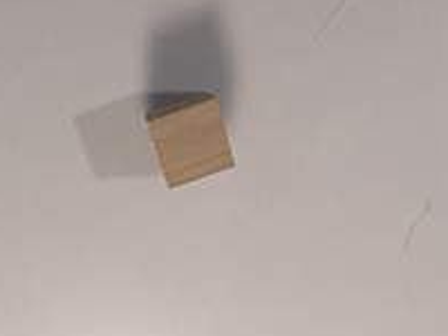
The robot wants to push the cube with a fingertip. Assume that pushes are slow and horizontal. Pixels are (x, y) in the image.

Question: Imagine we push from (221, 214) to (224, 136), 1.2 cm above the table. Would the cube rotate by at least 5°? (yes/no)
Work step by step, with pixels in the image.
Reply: In the image, it goes mostly up.
The center of mass is at (188, 139).
The push's line passes right of the center of mass.
Pushing up, right of the center of mass, turns it counterclockwise.
Answer: yes
